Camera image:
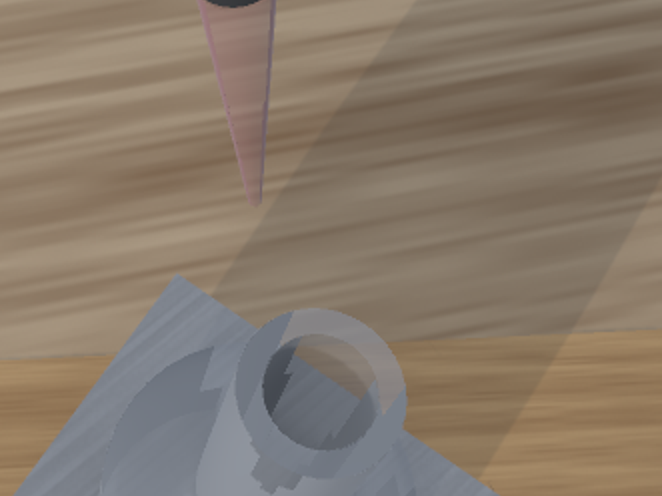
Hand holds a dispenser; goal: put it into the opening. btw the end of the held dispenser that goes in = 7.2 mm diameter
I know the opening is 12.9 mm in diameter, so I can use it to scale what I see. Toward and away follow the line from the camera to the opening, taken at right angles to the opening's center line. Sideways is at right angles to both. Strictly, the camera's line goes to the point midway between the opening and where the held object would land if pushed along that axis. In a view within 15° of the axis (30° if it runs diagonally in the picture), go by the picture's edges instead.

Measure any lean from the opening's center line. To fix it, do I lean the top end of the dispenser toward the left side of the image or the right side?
Right side
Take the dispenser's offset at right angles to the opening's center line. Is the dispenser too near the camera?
No
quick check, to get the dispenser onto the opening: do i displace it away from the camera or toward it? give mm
toward the camera, 12.9 mm
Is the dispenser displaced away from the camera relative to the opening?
Yes
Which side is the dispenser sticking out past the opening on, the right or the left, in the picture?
left
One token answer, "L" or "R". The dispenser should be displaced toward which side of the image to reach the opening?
R
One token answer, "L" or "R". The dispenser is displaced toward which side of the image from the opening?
L
